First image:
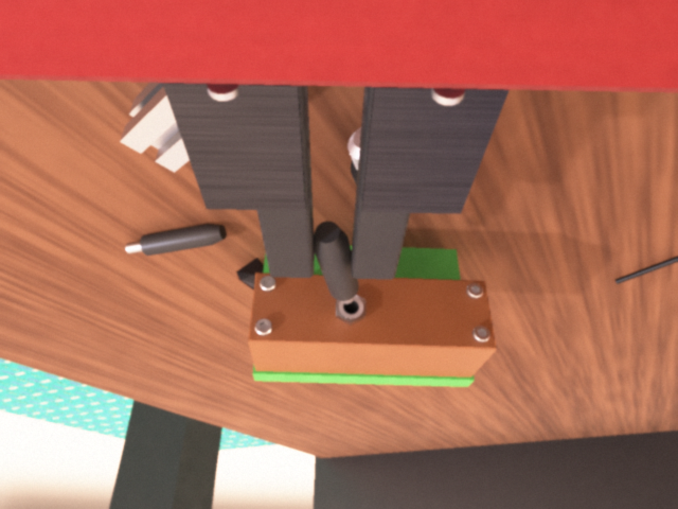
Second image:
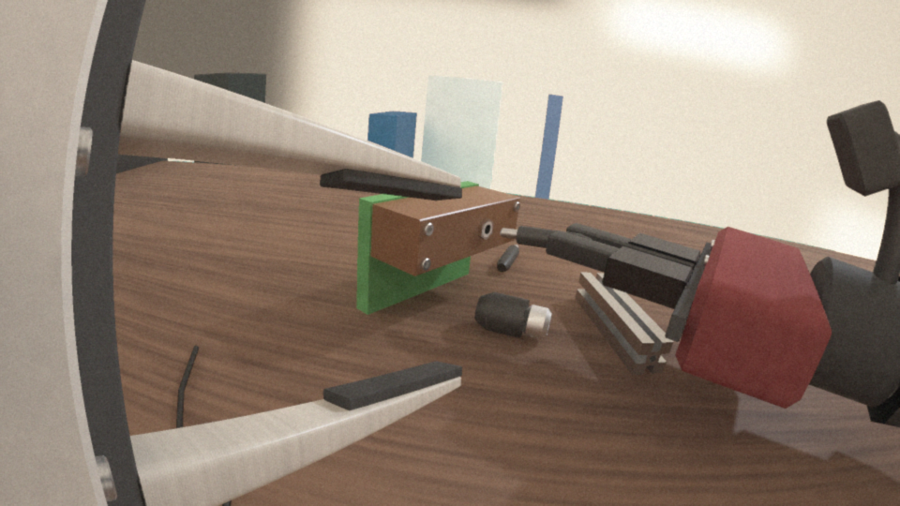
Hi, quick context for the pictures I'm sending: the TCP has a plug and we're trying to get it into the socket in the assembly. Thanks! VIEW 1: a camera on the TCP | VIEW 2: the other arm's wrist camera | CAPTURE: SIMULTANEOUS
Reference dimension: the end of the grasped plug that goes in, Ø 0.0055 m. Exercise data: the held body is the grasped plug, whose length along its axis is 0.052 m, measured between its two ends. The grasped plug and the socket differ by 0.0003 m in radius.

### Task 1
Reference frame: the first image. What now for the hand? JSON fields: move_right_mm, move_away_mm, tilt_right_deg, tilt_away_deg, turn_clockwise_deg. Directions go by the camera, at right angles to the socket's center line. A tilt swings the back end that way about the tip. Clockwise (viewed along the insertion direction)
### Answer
{"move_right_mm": 2.1, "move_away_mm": 0.4, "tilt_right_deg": 9, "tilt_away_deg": 8, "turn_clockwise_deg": 0}
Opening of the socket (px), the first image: (351, 307)
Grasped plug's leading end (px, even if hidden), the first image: (347, 297)
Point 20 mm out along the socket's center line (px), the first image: (355, 282)
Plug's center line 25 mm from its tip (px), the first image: (339, 270)
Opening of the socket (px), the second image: (487, 229)
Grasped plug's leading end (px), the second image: (501, 232)
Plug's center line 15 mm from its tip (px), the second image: (526, 235)
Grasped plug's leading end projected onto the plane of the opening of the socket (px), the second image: (489, 228)
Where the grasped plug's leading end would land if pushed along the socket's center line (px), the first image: (345, 307)

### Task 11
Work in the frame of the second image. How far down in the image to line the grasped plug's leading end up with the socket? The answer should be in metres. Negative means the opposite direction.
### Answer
0.0008
